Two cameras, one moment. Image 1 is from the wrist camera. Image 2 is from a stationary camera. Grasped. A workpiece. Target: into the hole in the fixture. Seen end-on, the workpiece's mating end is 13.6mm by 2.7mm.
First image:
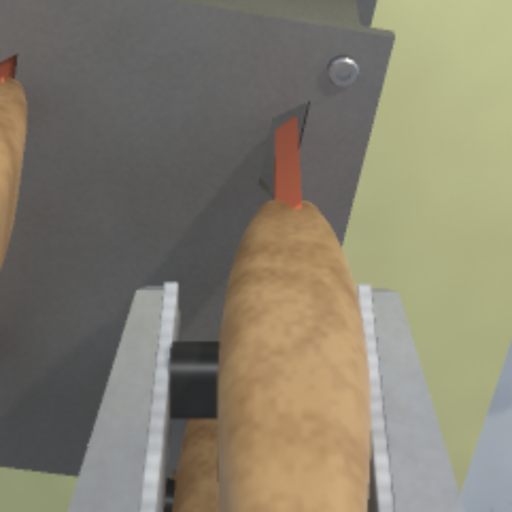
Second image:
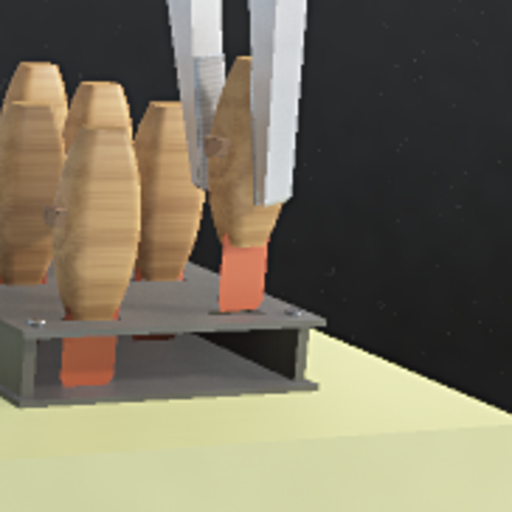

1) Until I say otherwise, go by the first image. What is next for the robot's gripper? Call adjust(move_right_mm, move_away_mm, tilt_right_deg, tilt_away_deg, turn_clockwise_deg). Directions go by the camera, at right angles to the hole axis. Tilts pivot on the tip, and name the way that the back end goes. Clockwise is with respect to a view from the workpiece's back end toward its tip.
adjust(-0.4, 0.5, 0, 0, 9)
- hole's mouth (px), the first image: (281, 154)
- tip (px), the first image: (284, 154)
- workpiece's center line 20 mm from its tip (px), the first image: (288, 262)
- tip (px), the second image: (236, 309)
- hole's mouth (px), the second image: (233, 311)
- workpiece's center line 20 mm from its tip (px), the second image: (243, 225)
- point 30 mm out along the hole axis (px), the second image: (244, 186)
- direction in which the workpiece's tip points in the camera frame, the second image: [-0.08, 0.98, 0.17]
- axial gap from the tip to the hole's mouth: 0.7 mm
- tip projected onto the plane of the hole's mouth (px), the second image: (235, 312)
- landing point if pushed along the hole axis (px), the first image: (284, 150)
